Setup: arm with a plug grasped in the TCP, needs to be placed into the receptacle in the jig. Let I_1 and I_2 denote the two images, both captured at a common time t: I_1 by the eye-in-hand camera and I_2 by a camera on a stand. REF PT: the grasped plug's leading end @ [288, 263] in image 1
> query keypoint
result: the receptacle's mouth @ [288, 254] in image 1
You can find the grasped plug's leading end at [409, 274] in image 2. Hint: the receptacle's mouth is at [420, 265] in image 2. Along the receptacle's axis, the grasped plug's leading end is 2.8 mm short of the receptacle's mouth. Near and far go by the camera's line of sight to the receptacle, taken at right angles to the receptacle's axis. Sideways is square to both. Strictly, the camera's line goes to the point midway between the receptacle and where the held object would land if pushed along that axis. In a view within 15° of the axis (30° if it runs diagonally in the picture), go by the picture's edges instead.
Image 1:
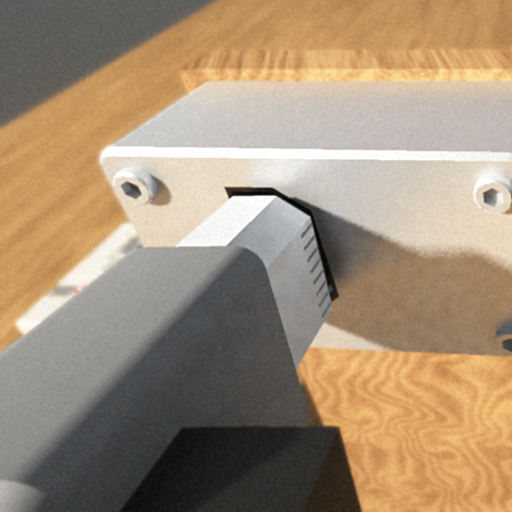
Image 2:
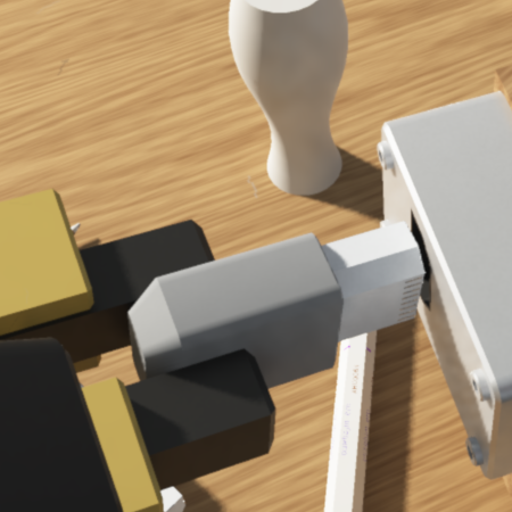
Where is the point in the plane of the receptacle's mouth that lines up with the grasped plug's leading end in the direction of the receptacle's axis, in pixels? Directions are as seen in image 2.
[423, 270]

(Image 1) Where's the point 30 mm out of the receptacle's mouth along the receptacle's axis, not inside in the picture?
[160, 425]

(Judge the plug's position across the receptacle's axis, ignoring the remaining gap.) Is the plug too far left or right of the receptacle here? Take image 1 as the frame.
right

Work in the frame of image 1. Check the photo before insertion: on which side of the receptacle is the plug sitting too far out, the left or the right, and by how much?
The right, 1 mm

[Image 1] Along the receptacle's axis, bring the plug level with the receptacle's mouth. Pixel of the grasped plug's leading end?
[297, 251]

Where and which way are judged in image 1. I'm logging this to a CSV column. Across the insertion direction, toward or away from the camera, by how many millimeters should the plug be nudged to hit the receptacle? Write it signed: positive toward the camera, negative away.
-1

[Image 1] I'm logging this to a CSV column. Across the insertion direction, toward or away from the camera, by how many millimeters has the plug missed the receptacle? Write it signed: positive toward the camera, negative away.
1

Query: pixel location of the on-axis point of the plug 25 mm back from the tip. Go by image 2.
[288, 312]

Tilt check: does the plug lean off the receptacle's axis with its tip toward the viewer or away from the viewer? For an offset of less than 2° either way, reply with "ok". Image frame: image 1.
away

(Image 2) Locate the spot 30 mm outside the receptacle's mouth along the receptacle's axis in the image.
[272, 310]

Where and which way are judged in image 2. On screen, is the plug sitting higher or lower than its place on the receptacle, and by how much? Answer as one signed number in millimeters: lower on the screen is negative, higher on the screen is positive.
-1 mm

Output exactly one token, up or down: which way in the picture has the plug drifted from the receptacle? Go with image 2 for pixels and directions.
down

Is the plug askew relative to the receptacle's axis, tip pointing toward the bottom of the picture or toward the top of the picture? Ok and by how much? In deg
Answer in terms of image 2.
1° up

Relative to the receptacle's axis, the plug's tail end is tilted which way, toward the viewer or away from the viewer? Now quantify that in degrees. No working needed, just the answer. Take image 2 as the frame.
8° toward

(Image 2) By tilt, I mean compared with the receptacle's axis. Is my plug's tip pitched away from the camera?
Yes.
